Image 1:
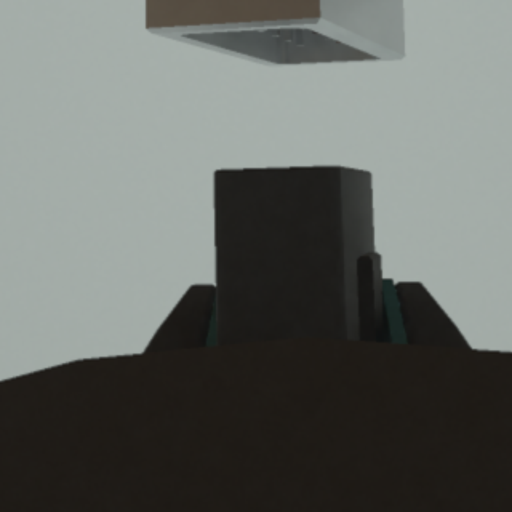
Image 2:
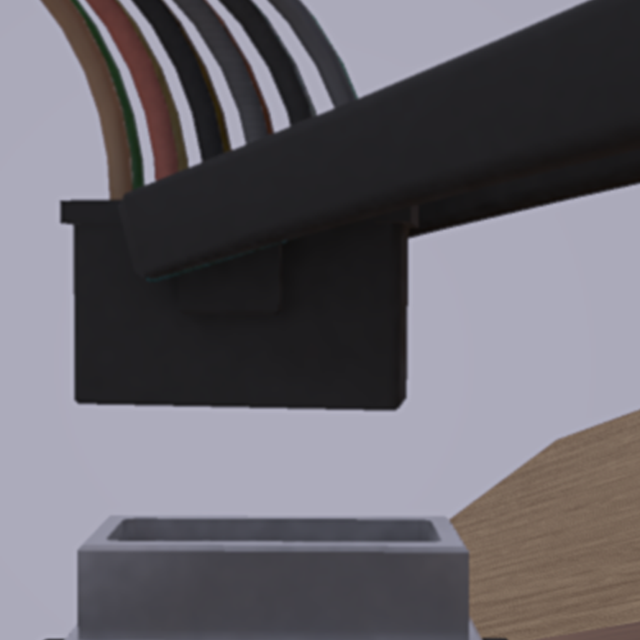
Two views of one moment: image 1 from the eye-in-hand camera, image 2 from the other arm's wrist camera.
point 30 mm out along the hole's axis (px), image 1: (297, 379)
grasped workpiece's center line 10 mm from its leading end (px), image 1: (304, 278)
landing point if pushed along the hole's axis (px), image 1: (298, 51)
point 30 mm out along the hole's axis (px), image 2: (273, 189)
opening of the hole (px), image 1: (290, 48)

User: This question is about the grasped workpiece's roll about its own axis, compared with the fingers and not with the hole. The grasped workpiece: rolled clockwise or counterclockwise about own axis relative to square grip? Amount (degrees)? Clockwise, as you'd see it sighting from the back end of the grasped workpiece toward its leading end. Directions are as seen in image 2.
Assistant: counterclockwise, 9°
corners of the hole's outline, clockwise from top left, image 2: (124, 518), (430, 519), (443, 542), (103, 541)

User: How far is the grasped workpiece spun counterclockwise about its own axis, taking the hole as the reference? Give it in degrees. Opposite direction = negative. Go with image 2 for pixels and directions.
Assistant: -8

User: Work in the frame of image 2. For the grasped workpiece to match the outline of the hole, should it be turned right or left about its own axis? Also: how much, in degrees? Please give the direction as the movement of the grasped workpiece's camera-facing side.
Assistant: right, 8°
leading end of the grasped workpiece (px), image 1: (300, 170)
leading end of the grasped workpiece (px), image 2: (243, 402)

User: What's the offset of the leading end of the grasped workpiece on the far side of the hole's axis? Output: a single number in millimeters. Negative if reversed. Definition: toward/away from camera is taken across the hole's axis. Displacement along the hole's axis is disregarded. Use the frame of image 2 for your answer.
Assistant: 0
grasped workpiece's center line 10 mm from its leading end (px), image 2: (244, 288)
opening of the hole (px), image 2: (274, 529)
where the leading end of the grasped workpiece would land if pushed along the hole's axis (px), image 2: (244, 529)
